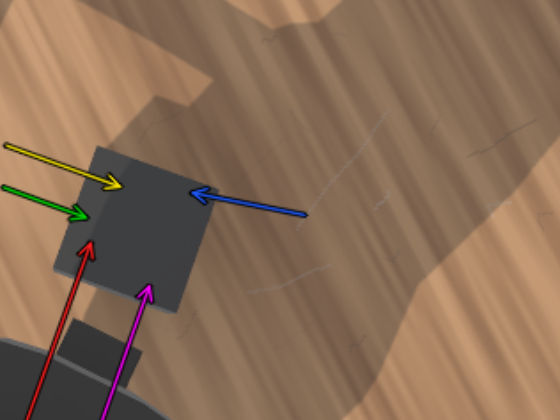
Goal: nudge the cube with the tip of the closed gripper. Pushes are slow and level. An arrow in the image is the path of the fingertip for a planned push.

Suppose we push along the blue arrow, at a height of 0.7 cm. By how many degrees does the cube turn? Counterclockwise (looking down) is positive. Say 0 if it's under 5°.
18
